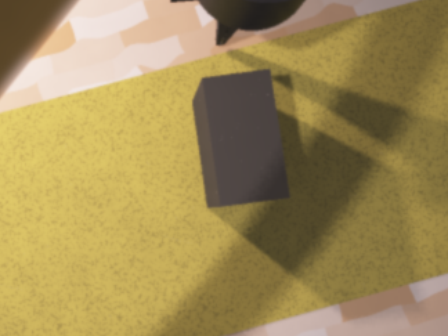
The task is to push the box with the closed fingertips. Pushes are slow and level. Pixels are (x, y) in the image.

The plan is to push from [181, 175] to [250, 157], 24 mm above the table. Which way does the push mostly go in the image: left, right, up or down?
right

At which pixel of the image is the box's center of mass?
[235, 144]

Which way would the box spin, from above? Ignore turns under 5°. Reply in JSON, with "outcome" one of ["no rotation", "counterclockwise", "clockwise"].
{"outcome": "counterclockwise"}
